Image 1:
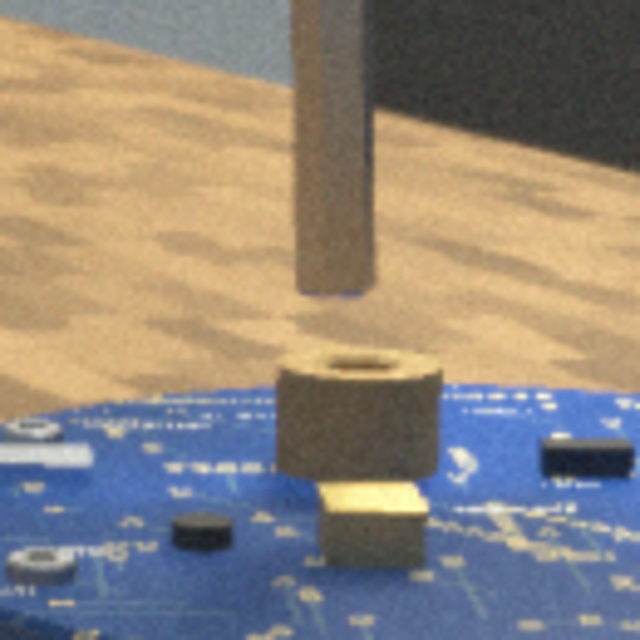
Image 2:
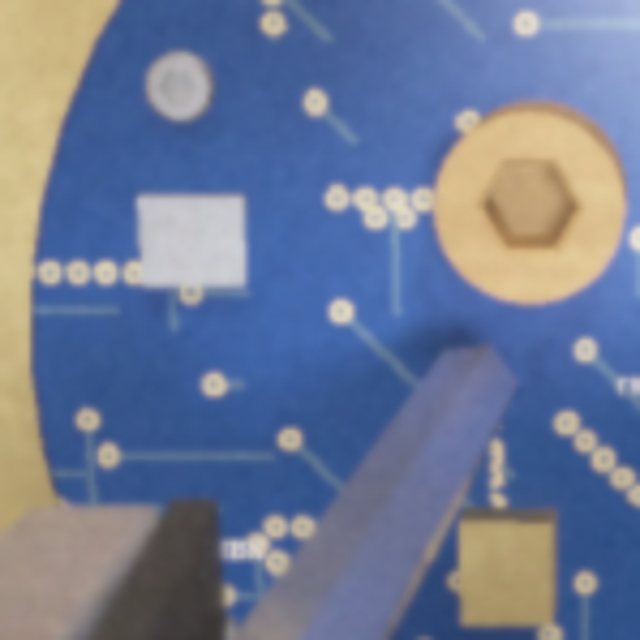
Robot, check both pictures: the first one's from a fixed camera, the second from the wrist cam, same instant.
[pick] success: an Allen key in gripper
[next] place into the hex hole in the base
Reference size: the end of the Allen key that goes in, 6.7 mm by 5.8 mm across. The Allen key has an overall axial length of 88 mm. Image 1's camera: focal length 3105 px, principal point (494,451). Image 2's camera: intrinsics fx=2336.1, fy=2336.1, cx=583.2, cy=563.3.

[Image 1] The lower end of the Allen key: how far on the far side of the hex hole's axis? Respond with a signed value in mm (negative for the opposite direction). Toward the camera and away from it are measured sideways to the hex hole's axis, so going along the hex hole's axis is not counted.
-12.0
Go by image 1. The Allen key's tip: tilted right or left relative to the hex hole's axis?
Right
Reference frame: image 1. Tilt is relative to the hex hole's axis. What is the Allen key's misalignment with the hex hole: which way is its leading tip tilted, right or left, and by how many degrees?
Right, 2.4 degrees
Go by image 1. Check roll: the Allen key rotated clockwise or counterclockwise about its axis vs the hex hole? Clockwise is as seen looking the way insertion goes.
Counterclockwise
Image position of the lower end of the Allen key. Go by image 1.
(335,293)
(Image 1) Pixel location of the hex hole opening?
(360,362)
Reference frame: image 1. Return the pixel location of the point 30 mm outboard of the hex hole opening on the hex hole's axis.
(371,7)
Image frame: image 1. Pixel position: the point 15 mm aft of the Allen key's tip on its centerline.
(333,106)
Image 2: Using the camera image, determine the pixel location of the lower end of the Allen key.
(473,386)
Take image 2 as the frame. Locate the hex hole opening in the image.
(529,208)
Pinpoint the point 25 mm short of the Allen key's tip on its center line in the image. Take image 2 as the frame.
(422,469)
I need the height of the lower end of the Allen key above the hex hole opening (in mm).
8.0
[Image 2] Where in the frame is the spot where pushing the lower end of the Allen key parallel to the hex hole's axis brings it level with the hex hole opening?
(483,363)
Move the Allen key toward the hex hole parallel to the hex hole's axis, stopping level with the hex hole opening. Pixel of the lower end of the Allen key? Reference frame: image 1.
(332,390)
